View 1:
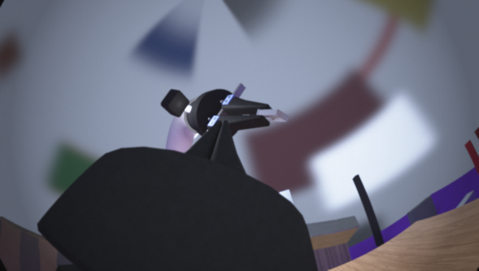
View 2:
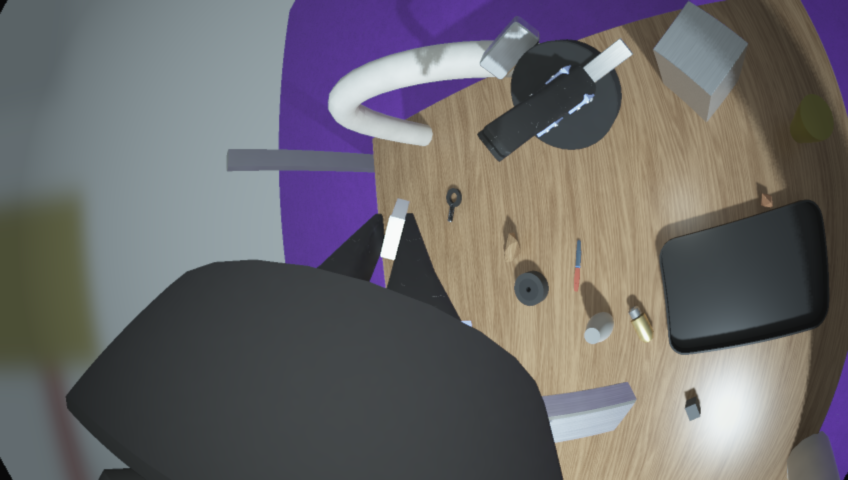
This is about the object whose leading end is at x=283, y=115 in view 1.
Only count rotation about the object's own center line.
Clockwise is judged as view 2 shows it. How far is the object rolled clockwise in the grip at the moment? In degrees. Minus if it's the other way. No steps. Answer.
17
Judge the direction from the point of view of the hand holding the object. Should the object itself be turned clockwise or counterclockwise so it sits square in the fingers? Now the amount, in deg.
17° counterclockwise
